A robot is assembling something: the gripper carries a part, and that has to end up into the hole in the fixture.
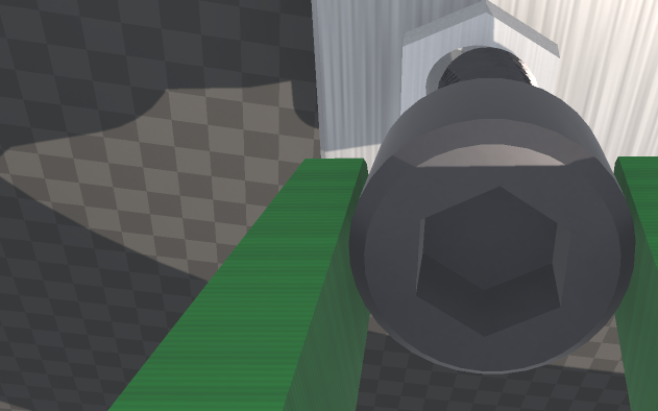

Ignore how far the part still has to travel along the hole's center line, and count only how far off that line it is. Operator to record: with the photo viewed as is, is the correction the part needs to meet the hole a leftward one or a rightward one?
Leftward

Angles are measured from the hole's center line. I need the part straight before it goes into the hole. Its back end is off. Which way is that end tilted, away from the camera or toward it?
Toward the camera.

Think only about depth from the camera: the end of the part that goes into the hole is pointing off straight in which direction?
Away from the camera

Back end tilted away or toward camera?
toward

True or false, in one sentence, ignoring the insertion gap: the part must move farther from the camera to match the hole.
True, it must move farther from the camera.

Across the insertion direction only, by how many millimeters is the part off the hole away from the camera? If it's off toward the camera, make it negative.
-2.4 mm

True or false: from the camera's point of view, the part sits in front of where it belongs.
True
